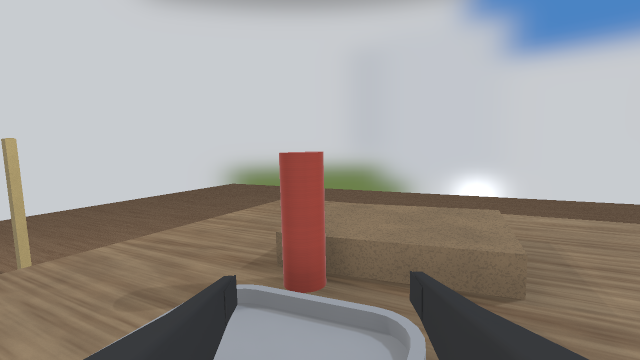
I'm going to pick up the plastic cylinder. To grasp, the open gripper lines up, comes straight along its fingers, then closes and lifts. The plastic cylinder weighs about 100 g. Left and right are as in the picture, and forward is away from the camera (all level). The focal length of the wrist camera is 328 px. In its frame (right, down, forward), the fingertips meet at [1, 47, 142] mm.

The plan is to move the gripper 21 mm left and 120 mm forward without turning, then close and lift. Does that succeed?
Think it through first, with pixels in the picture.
Open fingertips: [248, 223] and [342, 221]
Their height above the table: 56 mm
Way in: clear.
The fingers overlap it by 6 mm from their tips.
They only catch its edge, so the first finger pushes it aside.
Answer: No

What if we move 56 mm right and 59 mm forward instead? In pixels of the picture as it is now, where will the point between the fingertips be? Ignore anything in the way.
[414, 243]

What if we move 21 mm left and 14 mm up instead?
[272, 258]
